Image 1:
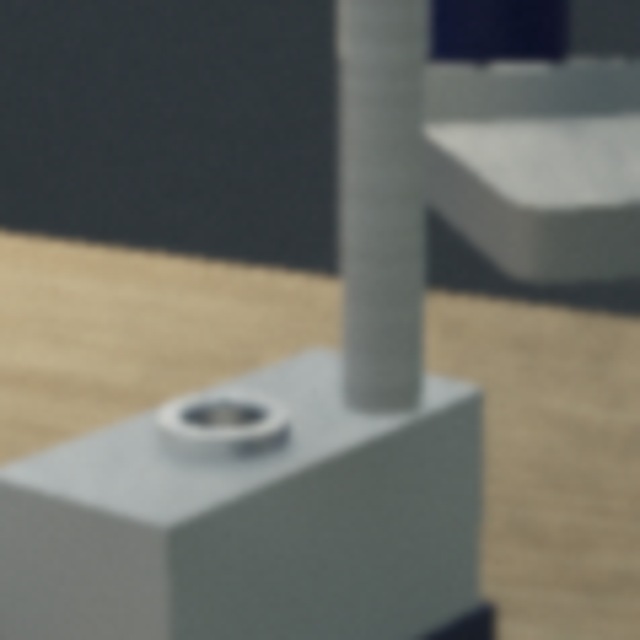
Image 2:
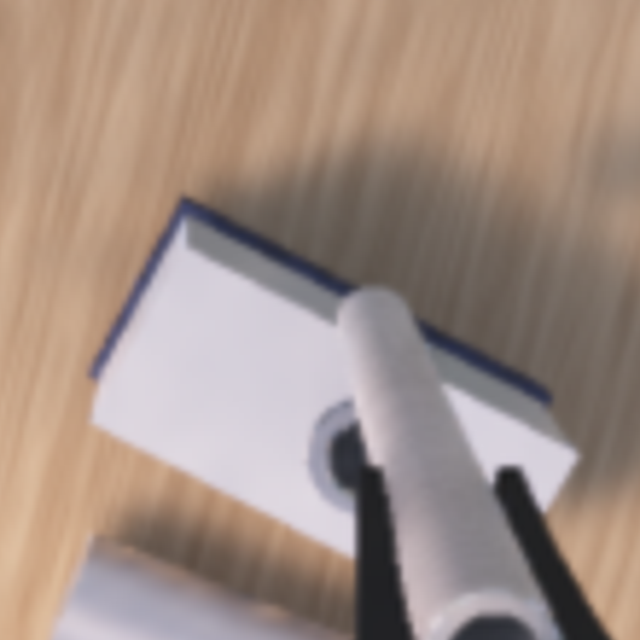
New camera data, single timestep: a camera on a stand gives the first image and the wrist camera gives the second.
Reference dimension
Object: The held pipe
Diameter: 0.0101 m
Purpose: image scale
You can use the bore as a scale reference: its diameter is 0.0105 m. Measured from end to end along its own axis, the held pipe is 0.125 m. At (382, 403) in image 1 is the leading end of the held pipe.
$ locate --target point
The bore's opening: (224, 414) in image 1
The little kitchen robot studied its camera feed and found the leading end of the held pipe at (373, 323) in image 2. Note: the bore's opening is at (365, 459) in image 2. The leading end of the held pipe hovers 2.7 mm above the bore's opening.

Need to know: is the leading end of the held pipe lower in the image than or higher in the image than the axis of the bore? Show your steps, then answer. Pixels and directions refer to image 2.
Leading end at (373, 323), bore at (365, 459)
Gap along the axis ≈ 2.7 mm
Pushed straight in, it lands at (371, 319)
Its miss has a component of 140.4 px up in the image
Scale that way ≈ 7.06 px/mm
Offset = 140.4 / 7.06 = 19.9 mm
So: higher

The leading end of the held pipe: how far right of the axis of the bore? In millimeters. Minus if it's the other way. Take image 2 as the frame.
0.5

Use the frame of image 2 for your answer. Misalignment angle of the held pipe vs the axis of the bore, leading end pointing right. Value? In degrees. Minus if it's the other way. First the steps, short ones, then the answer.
Leading end at (373, 323)
50 mm back along its center line: (404, 410)
If it were straight, that would be at (413, 410)
The difference has a component of 8.9 px left
At about 9.09 px/mm, that's 8.9 / 9.09 = 1.0 mm
Its back end leans asin(1.0 / 50) = 1° that way, so its leading end points right
So: 1
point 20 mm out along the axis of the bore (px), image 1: (220, 258)
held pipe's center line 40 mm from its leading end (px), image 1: (383, 80)
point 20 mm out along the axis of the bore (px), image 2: (378, 500)
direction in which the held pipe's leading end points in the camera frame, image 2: [0.02, -0.18, 0.98]
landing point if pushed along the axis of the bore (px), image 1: (382, 424)
